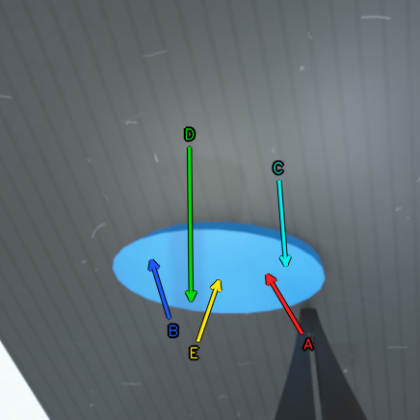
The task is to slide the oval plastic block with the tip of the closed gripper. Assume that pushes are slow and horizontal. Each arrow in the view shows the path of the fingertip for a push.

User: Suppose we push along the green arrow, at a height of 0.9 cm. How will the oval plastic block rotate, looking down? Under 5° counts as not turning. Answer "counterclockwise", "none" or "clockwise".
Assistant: counterclockwise
